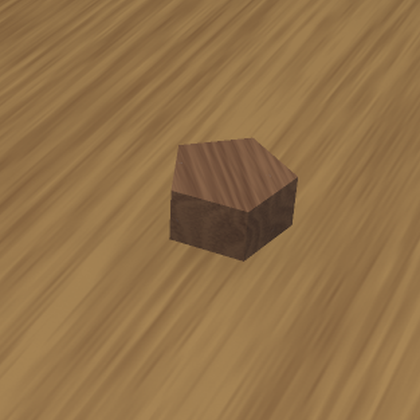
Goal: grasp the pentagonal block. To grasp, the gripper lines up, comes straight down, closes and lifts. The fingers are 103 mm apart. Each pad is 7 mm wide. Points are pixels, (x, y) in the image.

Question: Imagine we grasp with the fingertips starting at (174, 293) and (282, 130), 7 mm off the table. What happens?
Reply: It's held firmly, and lifts cleanly.
